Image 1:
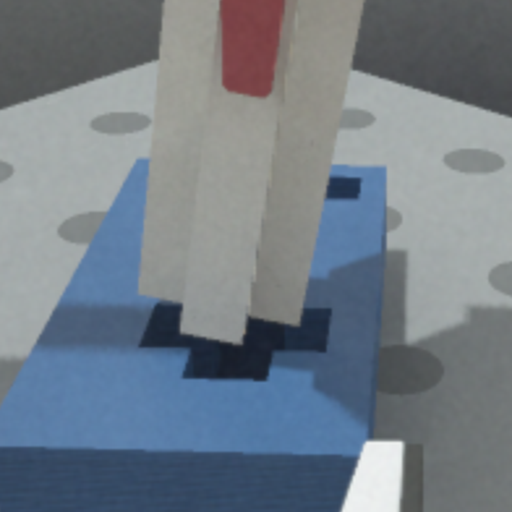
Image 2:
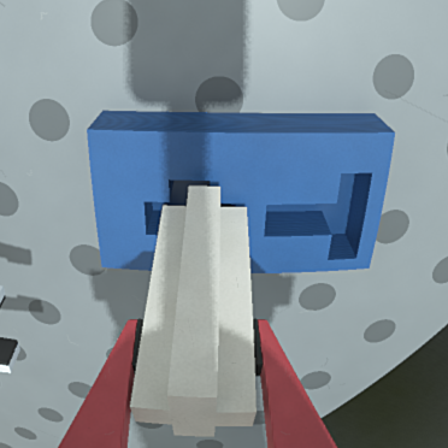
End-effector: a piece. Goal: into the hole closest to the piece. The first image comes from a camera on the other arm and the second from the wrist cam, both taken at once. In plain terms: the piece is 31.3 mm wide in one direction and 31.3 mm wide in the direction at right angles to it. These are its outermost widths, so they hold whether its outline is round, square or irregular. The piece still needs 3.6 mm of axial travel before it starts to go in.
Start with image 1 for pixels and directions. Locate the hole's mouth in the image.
(238, 327)
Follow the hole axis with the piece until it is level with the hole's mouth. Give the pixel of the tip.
(225, 310)
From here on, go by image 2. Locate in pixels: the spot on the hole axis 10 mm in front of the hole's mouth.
(188, 234)
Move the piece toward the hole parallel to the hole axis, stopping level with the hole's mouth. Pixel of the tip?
(205, 212)
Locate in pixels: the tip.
(204, 217)
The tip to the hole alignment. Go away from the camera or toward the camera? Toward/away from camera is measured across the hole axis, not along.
Away
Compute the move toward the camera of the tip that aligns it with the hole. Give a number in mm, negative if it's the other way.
-4.0
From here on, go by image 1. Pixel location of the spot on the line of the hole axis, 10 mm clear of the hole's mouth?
(234, 283)
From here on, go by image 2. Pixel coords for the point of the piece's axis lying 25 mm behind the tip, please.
(202, 266)
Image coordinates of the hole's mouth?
(189, 220)
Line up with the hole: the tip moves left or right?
Left
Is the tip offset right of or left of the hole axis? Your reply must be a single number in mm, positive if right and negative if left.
5.7
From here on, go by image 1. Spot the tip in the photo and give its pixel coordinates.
(223, 295)
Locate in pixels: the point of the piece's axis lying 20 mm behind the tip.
(236, 206)
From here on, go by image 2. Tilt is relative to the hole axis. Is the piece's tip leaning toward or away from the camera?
It's leaning toward the camera.
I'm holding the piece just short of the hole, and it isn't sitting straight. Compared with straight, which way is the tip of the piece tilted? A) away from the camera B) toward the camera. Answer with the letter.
B
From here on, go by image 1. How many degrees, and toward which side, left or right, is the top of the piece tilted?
11.3 degrees, right
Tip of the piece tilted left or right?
Left
